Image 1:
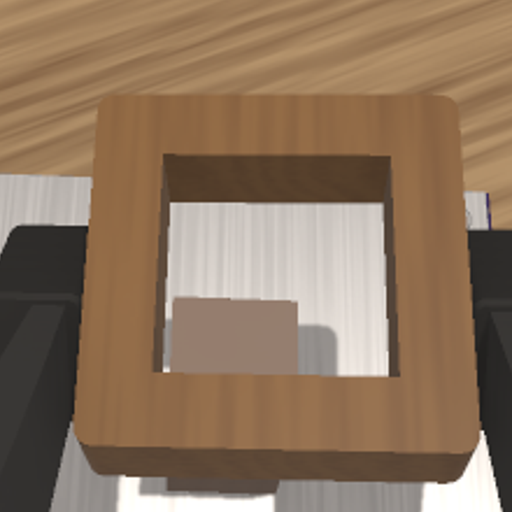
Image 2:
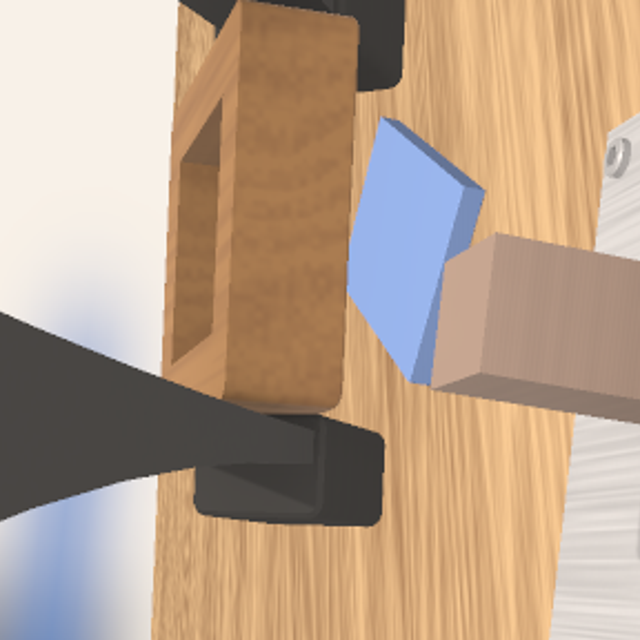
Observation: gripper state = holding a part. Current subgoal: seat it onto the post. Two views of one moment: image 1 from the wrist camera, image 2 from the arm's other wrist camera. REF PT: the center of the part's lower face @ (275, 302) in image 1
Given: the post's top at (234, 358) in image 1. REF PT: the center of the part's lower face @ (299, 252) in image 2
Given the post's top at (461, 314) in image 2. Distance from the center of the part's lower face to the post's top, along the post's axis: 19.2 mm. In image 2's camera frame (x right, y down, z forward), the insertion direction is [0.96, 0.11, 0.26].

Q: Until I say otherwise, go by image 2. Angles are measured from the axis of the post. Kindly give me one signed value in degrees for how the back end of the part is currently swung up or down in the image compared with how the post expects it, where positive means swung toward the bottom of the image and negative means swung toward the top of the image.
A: +4°
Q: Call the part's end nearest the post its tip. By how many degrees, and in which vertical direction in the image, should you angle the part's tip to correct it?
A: 4° down
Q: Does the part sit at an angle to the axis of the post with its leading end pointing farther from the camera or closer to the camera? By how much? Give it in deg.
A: 1° farther
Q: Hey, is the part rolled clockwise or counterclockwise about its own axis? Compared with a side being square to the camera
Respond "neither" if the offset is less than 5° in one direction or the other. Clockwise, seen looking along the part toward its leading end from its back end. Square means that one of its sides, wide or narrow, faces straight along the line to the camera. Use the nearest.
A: Counterclockwise
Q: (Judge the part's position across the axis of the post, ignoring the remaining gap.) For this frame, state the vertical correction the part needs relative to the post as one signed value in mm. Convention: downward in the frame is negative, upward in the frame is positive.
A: -3 mm
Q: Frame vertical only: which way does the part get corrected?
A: Toward the bottom
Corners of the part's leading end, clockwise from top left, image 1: (110, 145), (445, 146), (465, 484), (86, 476)
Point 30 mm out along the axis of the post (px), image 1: (249, 256)
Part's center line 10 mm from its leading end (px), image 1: (275, 265)
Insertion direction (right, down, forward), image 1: [-0.02, 0.47, 0.88]
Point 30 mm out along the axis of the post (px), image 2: (196, 266)
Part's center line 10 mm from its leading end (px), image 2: (207, 242)
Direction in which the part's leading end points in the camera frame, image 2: [0.96, 0.04, 0.26]
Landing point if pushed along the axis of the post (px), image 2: (466, 283)
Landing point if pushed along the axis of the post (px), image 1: (262, 363)
